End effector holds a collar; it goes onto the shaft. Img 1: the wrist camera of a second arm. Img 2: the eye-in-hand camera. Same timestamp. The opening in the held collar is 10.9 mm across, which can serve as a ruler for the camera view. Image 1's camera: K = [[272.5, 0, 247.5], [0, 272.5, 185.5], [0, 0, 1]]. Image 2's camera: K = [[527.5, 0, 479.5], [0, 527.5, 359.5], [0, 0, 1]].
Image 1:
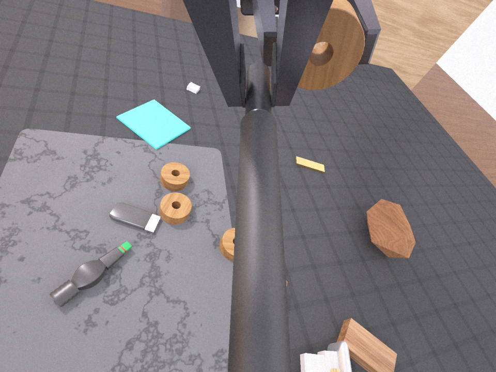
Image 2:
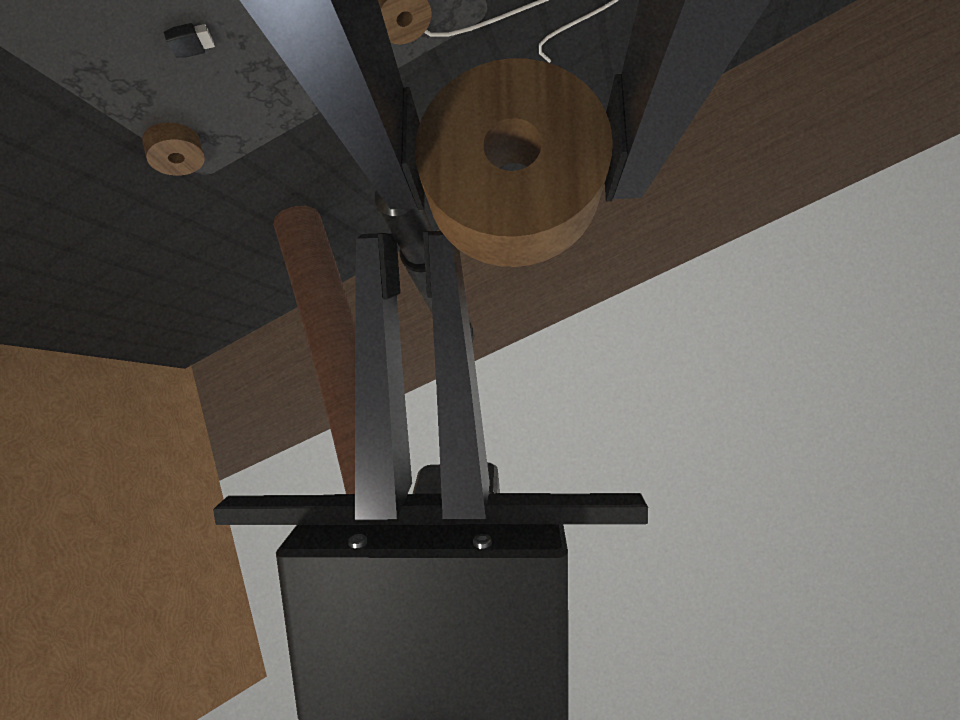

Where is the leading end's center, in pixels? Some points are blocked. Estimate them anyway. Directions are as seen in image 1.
[320, 54]
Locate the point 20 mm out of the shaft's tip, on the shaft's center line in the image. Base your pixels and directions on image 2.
[369, 139]
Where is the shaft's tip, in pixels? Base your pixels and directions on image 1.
[258, 70]
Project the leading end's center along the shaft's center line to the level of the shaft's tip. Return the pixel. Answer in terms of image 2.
[513, 200]
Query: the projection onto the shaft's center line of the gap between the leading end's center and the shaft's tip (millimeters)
6.1 mm
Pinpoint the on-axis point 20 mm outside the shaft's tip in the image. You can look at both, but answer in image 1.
[258, 47]
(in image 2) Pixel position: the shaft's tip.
[393, 191]
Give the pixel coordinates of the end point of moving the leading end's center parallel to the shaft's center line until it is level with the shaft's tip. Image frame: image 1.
[322, 61]
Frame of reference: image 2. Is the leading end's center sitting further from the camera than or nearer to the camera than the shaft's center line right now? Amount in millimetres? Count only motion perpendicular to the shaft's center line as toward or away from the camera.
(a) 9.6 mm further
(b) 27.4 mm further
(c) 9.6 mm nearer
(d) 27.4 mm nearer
c
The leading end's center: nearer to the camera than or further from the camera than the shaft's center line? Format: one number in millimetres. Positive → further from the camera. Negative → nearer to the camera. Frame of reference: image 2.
-9.6
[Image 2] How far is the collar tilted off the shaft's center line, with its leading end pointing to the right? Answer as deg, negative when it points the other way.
0.0
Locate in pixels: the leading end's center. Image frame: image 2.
[513, 186]
